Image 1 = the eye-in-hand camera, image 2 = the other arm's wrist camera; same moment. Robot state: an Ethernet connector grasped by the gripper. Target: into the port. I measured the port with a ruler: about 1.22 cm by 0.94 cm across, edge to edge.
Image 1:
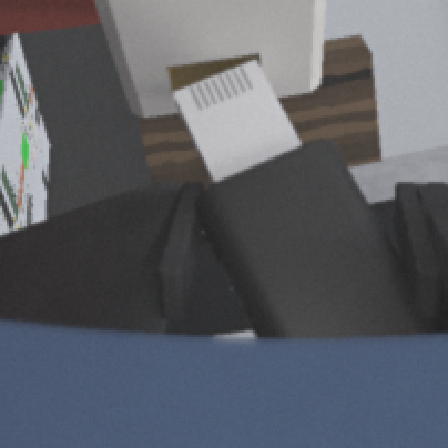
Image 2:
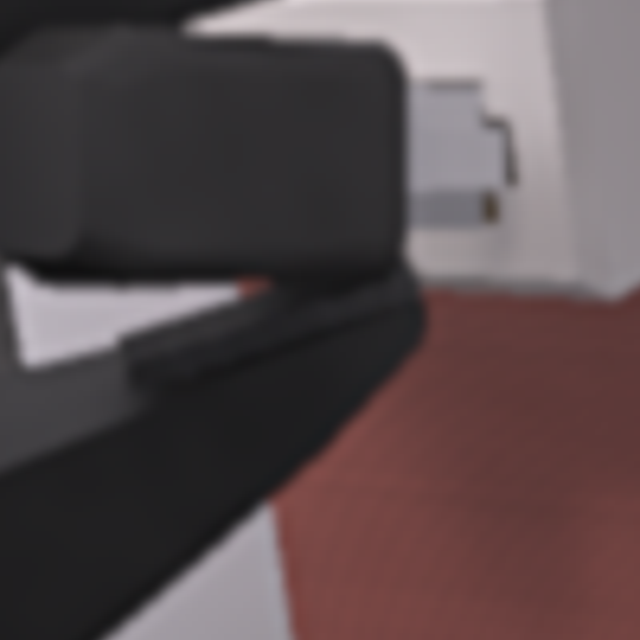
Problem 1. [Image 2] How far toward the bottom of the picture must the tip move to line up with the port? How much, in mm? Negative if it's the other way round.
-0.4
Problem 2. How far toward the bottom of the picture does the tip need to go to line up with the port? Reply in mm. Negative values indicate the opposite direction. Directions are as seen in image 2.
-0.4
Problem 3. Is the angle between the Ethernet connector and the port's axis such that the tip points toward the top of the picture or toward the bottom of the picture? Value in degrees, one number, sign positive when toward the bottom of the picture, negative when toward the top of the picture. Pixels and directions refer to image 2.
14
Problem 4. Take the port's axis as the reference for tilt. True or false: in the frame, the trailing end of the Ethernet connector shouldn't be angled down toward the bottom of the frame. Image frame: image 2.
False
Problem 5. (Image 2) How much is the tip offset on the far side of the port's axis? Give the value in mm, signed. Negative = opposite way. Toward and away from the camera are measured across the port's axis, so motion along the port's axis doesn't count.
-0.7
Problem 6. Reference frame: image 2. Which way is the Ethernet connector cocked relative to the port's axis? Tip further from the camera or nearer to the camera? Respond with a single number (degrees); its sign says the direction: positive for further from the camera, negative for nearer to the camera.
5
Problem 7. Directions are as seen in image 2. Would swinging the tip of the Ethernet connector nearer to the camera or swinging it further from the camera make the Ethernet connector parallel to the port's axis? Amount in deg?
Nearer, 5°
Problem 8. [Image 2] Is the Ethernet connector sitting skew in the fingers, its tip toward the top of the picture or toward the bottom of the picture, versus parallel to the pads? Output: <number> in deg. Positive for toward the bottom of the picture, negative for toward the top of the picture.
26
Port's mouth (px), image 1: (214, 73)
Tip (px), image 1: (216, 86)
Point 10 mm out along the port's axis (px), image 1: (226, 141)
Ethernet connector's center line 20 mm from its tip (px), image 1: (281, 215)
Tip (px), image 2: (451, 157)
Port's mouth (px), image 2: (454, 150)
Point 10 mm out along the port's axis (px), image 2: (385, 183)
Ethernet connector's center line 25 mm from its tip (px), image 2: (261, 158)
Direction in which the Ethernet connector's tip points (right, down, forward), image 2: [0.62, -0.03, 0.78]
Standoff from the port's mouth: 1.6 mm
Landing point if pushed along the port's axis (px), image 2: (462, 152)
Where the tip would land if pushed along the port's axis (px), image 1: (214, 75)
